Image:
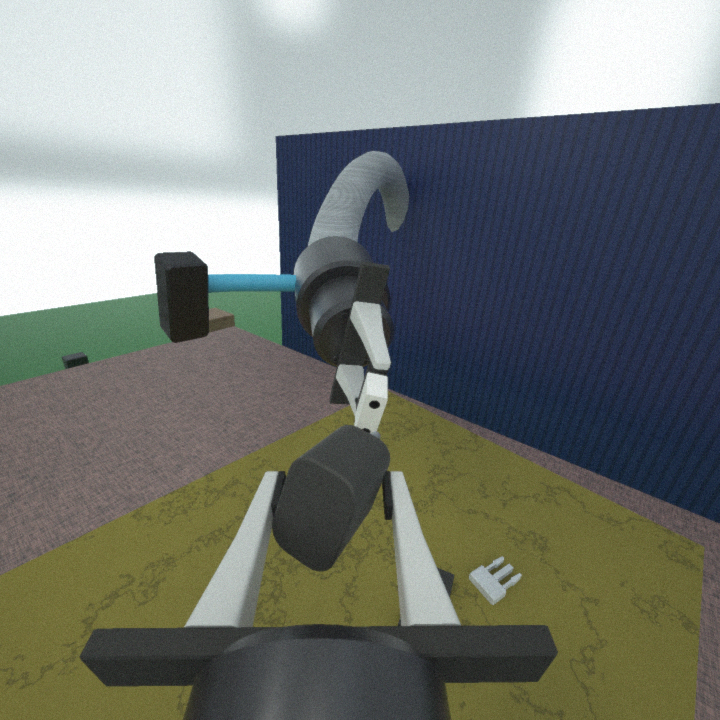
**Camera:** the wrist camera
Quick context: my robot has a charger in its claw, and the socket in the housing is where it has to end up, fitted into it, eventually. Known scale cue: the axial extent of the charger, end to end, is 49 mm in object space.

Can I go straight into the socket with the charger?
Not yet. Tilt the charger's back end 21° right and 23° away from the camera, pivoting on its leading end. Shift the charger 3 mm away from the camera. Then guide it straight in.
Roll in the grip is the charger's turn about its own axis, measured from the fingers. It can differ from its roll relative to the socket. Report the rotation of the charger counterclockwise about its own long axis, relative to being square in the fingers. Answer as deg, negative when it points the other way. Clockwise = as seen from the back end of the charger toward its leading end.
-20
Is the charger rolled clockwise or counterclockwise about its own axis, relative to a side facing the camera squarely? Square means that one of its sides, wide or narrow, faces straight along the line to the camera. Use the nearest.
counterclockwise
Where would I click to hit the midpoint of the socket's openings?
(369, 418)
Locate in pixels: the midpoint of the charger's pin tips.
(369, 453)
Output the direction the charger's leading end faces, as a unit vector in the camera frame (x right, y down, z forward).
[0.39, -0.14, 0.91]
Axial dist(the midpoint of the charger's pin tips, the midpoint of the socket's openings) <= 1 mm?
no
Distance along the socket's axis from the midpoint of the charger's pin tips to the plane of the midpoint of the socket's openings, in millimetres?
25 mm
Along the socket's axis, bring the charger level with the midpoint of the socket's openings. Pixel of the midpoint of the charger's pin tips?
(370, 414)
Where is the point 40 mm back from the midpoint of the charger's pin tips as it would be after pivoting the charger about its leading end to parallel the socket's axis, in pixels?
(365, 544)
